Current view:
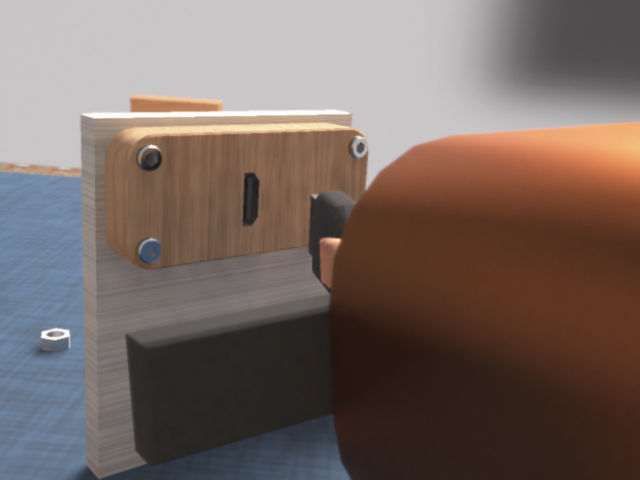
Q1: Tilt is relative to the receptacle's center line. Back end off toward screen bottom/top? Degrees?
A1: Toward screen bottom, 10°

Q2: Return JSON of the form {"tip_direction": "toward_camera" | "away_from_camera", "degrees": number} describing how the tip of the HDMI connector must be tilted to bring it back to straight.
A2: {"tip_direction": "toward_camera", "degrees": 21}
